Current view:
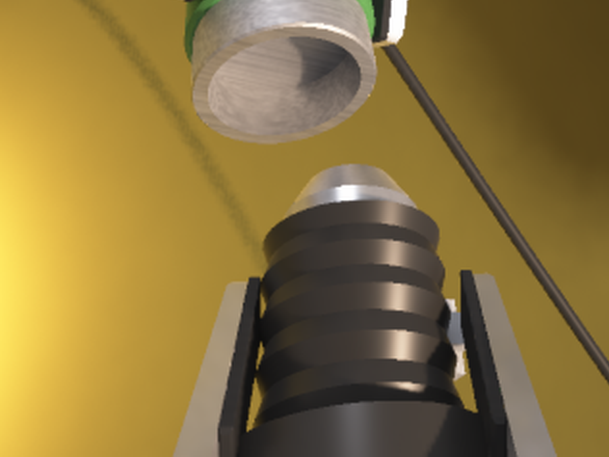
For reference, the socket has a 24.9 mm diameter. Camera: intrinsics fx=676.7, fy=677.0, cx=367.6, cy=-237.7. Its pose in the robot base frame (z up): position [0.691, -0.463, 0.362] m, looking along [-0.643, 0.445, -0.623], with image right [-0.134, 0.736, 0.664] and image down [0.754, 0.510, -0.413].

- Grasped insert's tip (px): x=349, y=186
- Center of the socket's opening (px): x=286, y=88
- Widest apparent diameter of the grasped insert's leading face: 85 px
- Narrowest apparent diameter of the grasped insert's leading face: 43 px
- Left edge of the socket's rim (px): x=208, y=102
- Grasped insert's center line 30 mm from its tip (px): x=360, y=433
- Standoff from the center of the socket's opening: 8.2 mm
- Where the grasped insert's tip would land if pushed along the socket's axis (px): x=342, y=139

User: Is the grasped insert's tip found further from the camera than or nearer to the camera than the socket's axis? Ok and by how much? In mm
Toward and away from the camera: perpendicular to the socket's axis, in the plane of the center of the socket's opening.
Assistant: Further, 17.0 mm

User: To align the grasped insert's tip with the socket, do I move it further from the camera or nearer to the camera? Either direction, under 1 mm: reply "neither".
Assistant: Nearer

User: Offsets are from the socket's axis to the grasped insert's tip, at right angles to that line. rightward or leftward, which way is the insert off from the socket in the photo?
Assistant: rightward

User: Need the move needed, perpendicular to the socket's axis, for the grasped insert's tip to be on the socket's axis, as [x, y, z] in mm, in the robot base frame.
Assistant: [-2.9, -17.8, 5.8]

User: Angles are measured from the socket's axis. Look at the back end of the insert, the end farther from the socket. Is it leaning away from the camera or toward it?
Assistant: Away

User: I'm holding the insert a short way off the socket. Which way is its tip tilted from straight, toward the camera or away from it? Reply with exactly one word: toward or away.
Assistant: toward

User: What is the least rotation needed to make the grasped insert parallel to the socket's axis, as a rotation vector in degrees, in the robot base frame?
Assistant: [-1, -6, 3]

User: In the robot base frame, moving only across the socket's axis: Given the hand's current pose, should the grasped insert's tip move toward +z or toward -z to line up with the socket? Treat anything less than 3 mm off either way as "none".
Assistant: +z
